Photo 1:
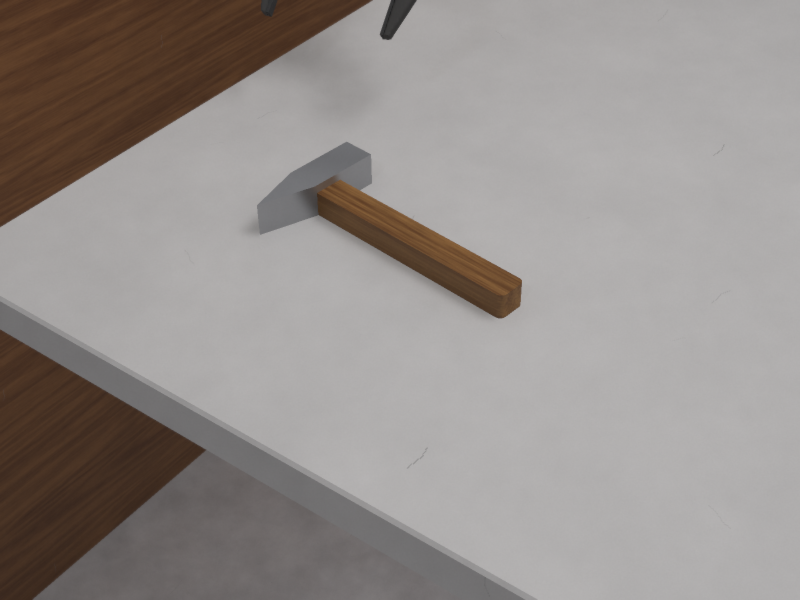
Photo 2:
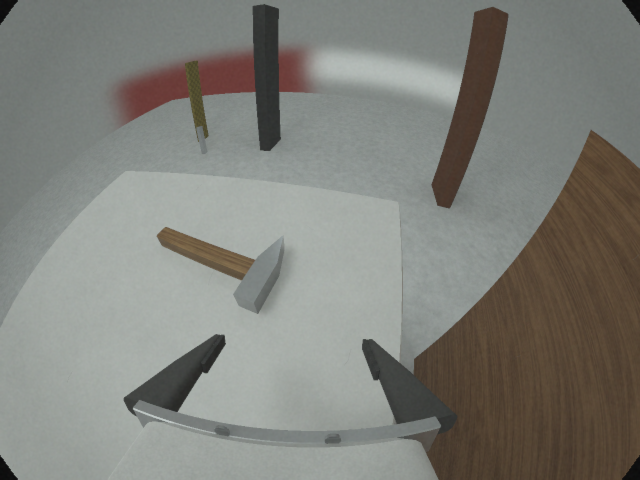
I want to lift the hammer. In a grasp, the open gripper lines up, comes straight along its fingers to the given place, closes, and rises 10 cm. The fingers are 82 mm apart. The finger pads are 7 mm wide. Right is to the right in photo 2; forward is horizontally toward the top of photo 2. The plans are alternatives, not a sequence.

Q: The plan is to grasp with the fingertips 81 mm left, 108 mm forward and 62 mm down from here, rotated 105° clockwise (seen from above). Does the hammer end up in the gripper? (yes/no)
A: yes

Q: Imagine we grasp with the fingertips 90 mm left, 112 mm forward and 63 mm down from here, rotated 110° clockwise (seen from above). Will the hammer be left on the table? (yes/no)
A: no

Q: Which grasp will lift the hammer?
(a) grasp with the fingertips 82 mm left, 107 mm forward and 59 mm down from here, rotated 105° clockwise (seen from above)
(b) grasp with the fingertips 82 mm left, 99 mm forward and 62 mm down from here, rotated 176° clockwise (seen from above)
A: (a)
